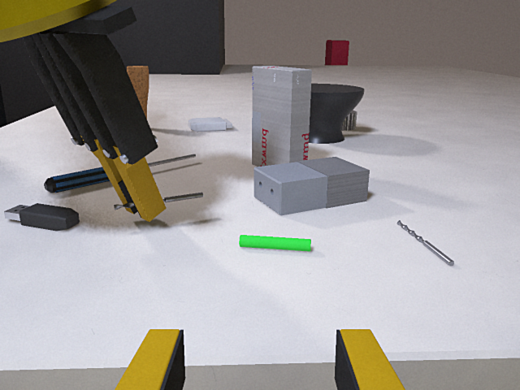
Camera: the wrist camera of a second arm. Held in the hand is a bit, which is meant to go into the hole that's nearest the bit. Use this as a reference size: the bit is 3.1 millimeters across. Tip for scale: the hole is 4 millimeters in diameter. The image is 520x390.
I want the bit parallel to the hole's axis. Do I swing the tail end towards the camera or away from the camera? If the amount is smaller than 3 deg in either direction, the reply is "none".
none
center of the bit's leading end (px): (202, 194)
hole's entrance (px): (260, 184)
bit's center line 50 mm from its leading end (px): (117, 206)
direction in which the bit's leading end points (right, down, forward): [0.90, -0.14, 0.42]
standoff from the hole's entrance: 39.1 mm
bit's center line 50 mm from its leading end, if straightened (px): (117, 206)
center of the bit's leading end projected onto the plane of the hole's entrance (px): (260, 186)
